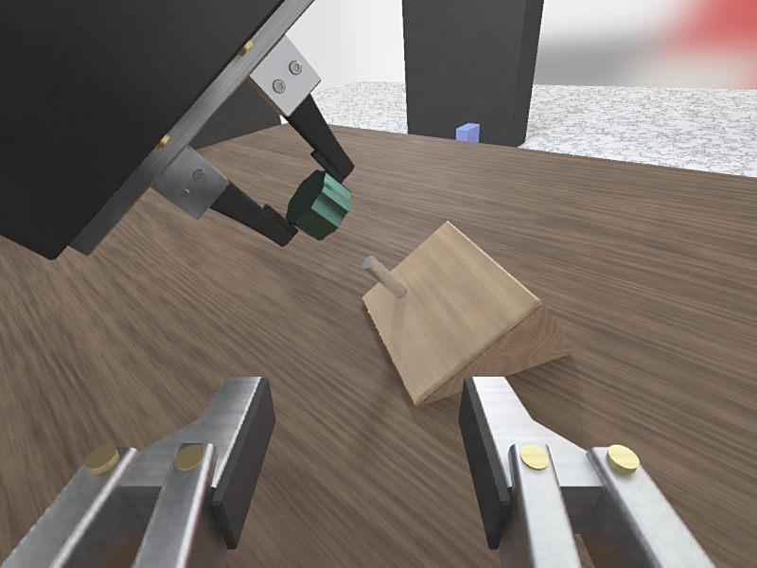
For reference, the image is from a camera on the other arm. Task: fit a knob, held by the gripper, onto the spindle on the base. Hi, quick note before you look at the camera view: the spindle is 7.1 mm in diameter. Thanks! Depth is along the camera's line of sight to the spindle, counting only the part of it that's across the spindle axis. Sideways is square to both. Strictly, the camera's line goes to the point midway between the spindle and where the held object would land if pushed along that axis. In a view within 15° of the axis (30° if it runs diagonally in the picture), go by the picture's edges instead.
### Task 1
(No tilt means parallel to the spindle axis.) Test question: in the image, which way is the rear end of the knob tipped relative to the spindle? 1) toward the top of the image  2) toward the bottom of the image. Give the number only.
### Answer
2

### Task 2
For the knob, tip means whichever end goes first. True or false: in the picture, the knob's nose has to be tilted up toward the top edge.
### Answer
False

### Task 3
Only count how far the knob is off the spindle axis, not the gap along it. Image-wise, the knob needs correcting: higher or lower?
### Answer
Lower

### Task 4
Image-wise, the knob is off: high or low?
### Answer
High
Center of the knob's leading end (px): [331, 214]
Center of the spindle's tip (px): [368, 262]
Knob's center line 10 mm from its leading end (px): [312, 201]
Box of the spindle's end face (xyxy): [362, 255, 374, 268]
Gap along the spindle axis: 27.9 mm
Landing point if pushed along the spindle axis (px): [372, 253]
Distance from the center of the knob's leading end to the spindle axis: 4.5 mm
